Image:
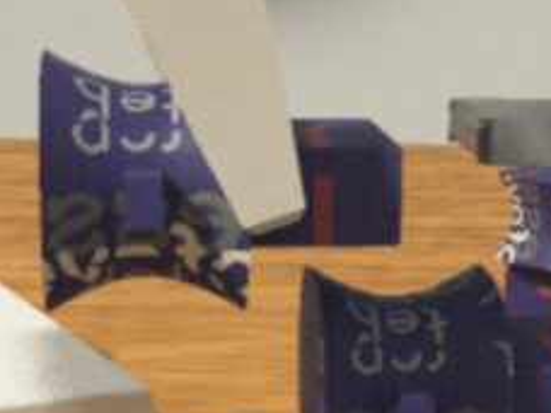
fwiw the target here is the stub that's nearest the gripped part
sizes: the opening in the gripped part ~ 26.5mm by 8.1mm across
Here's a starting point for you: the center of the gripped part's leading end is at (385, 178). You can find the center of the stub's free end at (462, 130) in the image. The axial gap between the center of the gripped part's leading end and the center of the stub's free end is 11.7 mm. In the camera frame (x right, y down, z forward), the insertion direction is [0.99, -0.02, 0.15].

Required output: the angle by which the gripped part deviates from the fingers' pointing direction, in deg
71°
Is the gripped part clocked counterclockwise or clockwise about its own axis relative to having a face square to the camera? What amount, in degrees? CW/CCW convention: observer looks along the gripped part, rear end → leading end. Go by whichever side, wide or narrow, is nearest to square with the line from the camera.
Clockwise, 8°
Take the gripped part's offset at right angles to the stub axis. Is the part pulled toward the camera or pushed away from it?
pulled
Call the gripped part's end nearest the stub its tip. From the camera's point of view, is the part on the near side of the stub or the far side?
The near side.
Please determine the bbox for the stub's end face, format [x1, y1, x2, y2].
[446, 99, 480, 164]
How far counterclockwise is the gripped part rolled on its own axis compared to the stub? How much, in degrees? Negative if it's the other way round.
0
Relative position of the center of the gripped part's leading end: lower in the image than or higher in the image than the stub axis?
Lower
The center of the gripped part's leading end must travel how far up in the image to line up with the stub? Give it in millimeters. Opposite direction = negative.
6.2
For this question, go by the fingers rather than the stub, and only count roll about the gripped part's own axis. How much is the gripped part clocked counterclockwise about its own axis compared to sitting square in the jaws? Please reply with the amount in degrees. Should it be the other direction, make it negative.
-5
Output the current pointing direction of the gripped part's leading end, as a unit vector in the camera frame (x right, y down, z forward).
[0.99, -0.02, 0.15]
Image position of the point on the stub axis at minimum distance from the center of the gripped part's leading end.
(374, 130)
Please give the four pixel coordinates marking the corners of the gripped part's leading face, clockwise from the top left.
(370, 117), (403, 146), (401, 247), (369, 207)
